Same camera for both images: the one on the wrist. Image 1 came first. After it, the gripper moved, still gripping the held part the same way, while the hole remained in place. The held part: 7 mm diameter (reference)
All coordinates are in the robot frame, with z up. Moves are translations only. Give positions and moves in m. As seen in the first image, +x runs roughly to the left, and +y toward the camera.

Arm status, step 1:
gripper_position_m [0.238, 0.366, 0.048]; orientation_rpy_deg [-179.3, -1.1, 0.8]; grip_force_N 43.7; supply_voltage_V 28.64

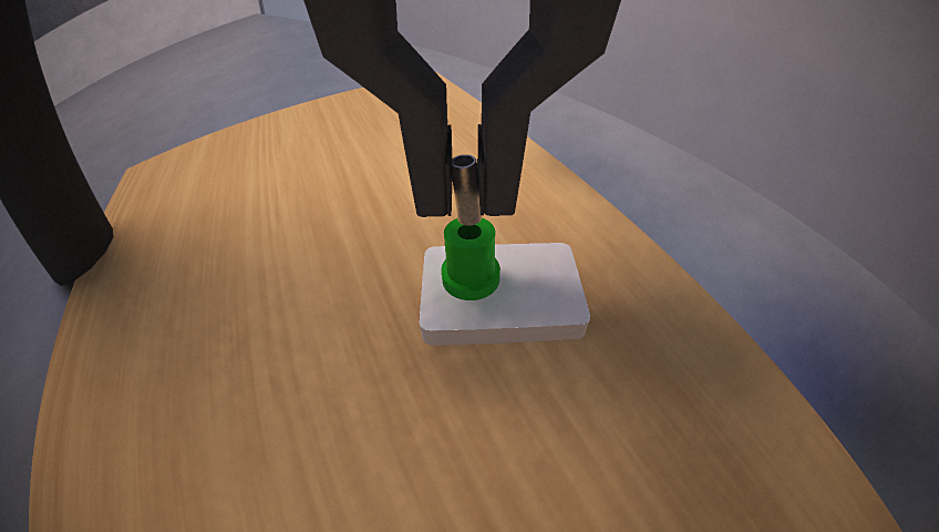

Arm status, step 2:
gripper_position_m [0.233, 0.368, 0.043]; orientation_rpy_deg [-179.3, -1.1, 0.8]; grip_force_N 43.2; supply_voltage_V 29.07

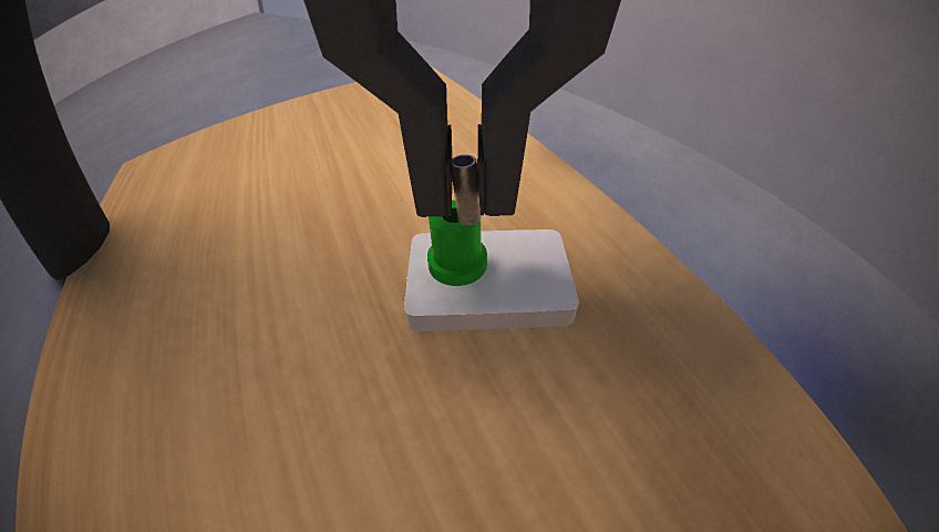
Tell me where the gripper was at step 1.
[0.238, 0.366, 0.048]
